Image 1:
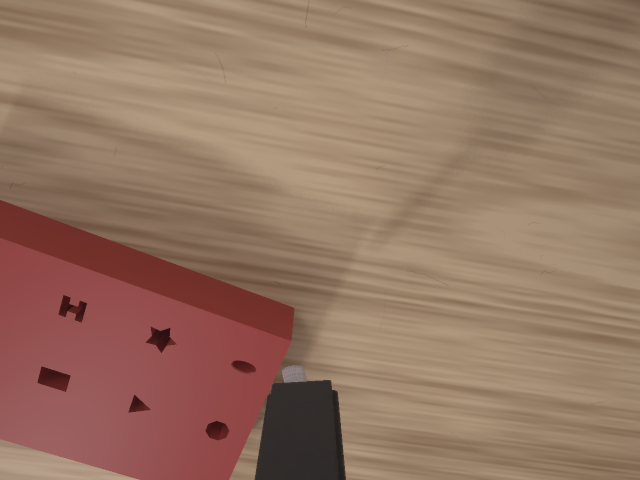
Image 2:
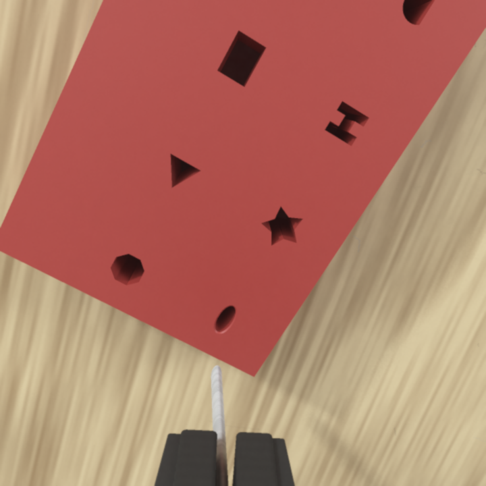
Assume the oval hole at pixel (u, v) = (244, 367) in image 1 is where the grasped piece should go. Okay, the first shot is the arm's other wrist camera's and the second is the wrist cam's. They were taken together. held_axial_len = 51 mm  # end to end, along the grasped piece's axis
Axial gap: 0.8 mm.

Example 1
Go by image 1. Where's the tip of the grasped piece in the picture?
(292, 369)
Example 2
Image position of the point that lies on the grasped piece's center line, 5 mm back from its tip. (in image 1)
(294, 377)
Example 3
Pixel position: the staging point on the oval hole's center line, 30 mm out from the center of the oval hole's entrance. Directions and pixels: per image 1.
(226, 435)
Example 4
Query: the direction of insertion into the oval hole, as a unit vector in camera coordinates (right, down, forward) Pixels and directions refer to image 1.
[-0.02, -0.30, 0.95]
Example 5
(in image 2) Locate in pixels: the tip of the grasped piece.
(216, 375)
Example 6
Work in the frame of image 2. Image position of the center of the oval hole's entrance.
(225, 319)
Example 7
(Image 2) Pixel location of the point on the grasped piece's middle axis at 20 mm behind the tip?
(219, 436)
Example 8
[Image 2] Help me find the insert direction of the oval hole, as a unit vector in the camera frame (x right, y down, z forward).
[-0.02, -0.30, 0.95]
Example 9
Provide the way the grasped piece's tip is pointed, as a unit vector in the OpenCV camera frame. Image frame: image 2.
[-0.08, -0.47, 0.88]
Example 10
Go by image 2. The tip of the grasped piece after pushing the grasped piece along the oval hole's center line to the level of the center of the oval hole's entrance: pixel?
(216, 374)
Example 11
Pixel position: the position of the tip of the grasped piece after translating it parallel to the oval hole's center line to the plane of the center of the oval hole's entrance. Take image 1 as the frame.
(292, 368)
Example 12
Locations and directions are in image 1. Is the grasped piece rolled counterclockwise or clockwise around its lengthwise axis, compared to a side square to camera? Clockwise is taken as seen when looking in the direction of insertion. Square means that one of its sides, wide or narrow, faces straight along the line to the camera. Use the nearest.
Clockwise
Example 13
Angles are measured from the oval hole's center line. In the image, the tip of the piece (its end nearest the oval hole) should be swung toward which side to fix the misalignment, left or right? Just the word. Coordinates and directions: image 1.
right
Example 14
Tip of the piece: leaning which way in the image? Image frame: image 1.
Left
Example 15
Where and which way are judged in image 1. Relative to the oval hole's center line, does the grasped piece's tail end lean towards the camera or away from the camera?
Towards
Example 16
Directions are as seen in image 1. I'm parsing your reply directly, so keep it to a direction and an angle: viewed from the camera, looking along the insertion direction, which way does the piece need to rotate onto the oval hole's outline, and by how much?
clockwise 26°
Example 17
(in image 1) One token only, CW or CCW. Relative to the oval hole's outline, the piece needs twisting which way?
CW
